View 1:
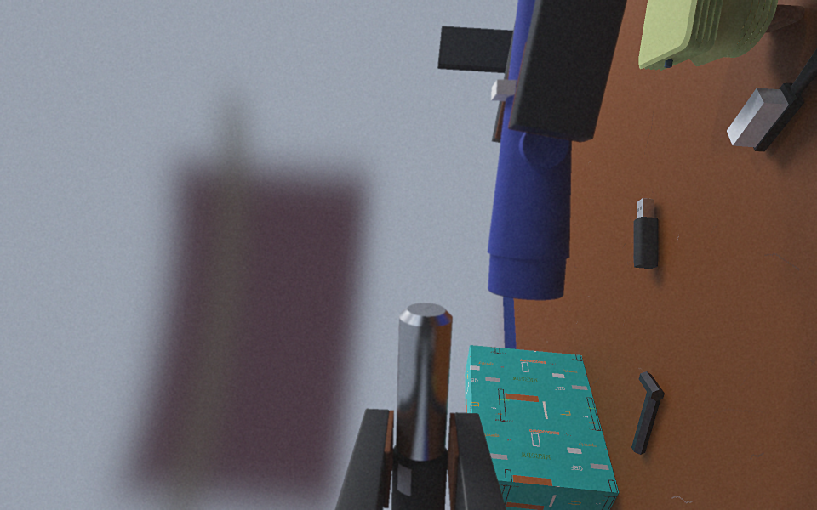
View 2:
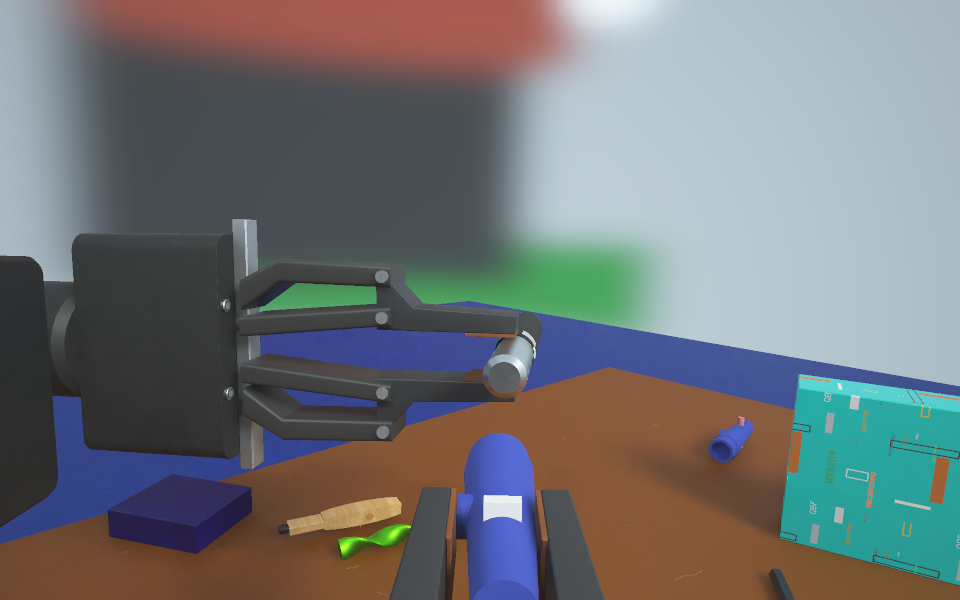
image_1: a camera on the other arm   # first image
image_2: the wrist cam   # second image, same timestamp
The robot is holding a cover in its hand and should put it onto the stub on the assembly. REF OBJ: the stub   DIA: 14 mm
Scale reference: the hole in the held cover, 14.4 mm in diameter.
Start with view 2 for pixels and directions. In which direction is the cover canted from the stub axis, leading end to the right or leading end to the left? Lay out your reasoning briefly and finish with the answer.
Leading end at x=498, y=462
50 mm back along its center line: x=501, y=547
If it were straight, that would be at x=473, y=545
The difference has a component of 27.2 px to the right
At about 4.62 px/mm, that's 27.2 / 4.62 = 5.9 mm
Its back end leans asin(5.9 / 50) = 7° that way, so its leading end points to the left
So: left

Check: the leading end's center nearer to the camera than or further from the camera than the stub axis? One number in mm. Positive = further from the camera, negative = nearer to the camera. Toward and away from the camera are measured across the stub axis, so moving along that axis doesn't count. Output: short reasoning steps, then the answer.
View 2: leading end at x=498, y=462, stub at x=504, y=377
View 1: leading end at x=524, y=292, stub at x=426, y=309
Let g be the gap along the axis, d the offset away from view 2's camera, and s the offset to the right in view 2
s ≈ 6.9 mm
In view 2 it looks 24.0 mm out along the axis: 0.24 g + 0.97 d - 0.08 s = 24.0
In view 1 it looks 5.4 mm out along the axis: 0.94 g - 0.1 d + 0.34 s = 5.4
Solving: g = 5.8 mm, d = 23.9 mm
So: +23.9
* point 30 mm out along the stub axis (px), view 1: x=430, y=194
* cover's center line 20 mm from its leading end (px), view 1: x=530, y=213
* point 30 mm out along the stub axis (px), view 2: x=492, y=403
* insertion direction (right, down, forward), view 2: [0.14, -0.10, 0.98]
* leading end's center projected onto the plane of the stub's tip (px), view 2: x=500, y=455
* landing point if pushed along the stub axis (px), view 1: x=522, y=314
